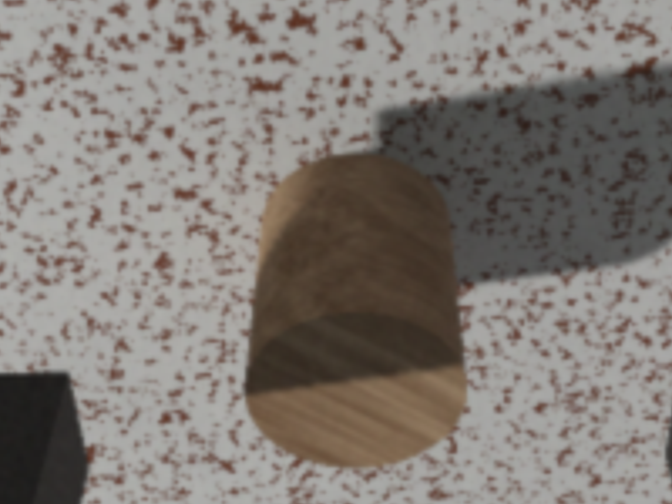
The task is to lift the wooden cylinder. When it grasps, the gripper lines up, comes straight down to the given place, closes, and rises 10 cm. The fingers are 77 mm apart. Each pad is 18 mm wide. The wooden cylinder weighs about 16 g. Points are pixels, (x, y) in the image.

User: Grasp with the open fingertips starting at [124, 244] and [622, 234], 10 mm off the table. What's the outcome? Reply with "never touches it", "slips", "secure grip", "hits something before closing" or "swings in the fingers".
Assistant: secure grip
